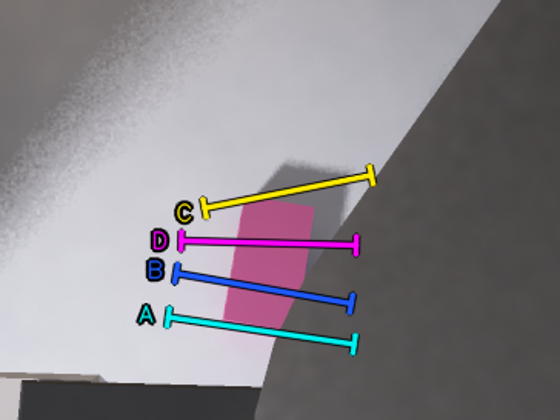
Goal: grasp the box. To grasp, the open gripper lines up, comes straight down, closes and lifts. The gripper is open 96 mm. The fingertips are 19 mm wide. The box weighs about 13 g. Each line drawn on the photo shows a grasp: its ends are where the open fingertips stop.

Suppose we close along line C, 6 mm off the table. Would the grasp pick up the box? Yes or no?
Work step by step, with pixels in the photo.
Open fingertips: [204, 208] and [371, 175]
Way in: clear.
The fingers overlap it by 14 mm from their tips.
They meet a corner or a slope.
That's too steep for friction to hold.
Answer: No
